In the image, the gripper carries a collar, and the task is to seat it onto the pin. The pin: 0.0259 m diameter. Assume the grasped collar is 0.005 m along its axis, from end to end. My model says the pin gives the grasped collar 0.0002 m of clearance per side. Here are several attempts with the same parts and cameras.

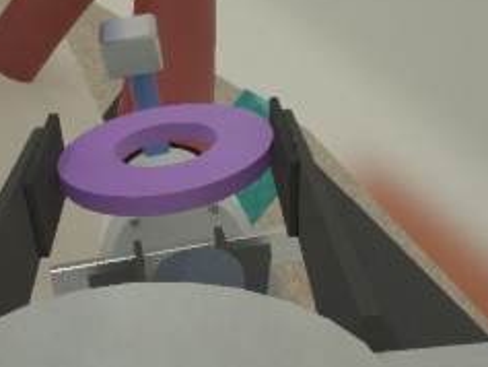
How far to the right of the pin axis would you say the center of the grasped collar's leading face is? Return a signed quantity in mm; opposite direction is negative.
-4
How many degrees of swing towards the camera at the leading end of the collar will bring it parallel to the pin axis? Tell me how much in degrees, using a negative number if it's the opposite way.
-6
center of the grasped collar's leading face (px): [168, 161]
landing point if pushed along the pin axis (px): [182, 277]
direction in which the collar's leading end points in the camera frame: [0.12, 0.94, 0.32]

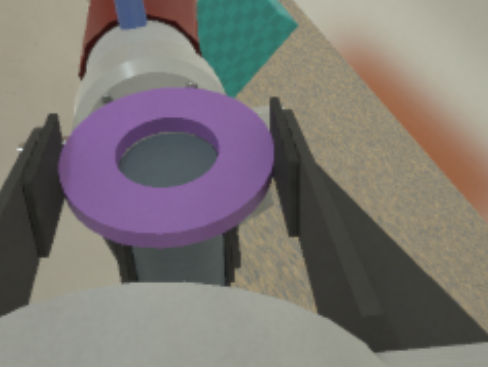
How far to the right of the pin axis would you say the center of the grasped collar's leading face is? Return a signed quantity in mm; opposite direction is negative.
0
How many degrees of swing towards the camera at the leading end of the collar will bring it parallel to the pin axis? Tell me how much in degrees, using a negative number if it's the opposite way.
0
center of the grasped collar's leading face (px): [168, 164]
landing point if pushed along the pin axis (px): [169, 165]
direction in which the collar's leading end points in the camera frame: [0.03, 0.81, 0.59]

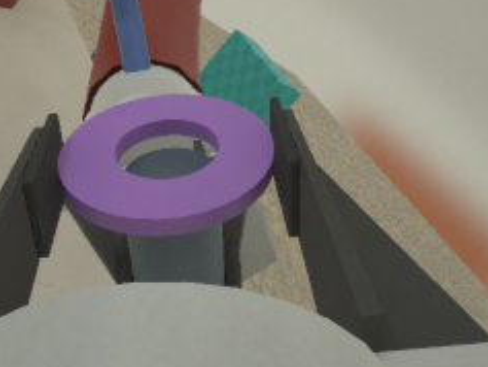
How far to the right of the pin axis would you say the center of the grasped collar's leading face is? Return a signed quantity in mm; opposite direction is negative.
0
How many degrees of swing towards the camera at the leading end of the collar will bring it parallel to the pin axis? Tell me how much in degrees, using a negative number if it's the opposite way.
0
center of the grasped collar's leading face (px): [168, 163]
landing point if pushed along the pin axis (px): [169, 176]
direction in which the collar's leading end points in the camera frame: [0.03, 0.87, 0.48]

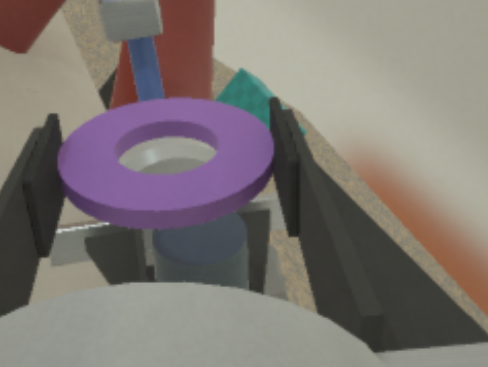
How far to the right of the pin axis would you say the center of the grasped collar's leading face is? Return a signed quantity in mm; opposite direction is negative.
-7
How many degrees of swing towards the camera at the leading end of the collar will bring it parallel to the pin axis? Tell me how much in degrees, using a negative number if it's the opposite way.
0
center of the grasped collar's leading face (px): [168, 162]
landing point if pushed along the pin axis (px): [175, 235]
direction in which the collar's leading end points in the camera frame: [0.03, 0.90, 0.43]
